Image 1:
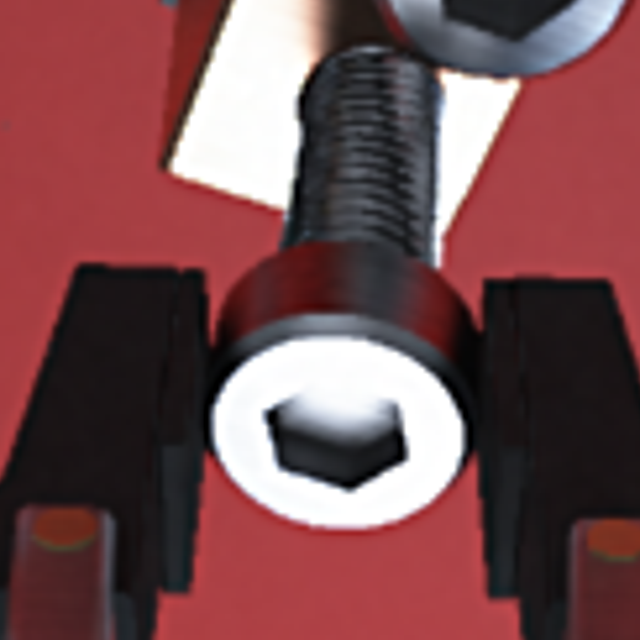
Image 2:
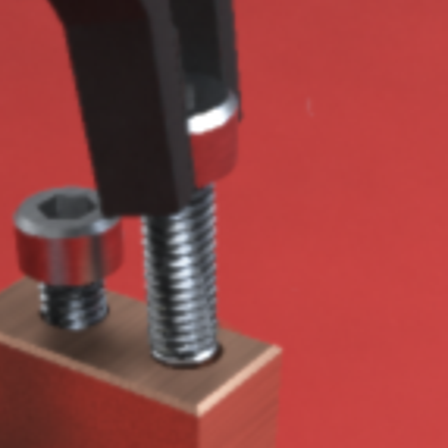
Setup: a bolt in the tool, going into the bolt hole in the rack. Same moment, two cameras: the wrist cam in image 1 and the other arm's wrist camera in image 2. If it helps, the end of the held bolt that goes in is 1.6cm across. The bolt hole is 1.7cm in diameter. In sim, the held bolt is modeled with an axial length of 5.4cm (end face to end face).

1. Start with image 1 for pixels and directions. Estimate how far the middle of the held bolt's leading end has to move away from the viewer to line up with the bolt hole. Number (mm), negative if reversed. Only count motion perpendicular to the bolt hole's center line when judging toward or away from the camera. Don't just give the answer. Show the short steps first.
Image 1: tip at [376, 106], bolt hole at [372, 110]
Image 2: tip at [183, 346], bolt hole at [186, 350]
Let g be the gap along the axis, d the offset away from image 1's camera, and s the offset to the right in image 1
s ≈ 0.5 mm
In image 1 it looks -0.4 mm out along the axis: 0.55 g + 0.83 d = -0.4
In image 2 it looks 1.0 mm out along the axis: 0.88 g - 0.11 d + 0.47 s = 1.0
Solving: g = 0.7 mm, d = -1.0 mm
=> 1.0

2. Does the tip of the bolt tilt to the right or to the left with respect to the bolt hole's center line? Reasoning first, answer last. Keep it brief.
Tip at [376, 106]
50 mm back along its center line: [340, 408]
If it were straight, that would be at [381, 418]
The difference has a component of 40.1 px to the left
At about 11.16 px/mm, that's 40.1 / 11.16 = 3.6 mm
Its back end leans asin(3.6 / 50) = 4° that way, so its tip points to the right
=> Right
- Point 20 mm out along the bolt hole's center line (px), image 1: [373, 221]
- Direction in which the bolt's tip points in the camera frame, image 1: [0.03, -0.68, 0.73]
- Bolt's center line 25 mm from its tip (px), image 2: [179, 240]
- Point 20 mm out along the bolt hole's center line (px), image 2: [187, 264]
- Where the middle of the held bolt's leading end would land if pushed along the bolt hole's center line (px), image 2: [183, 349]
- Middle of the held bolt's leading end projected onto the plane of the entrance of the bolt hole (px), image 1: [376, 103]
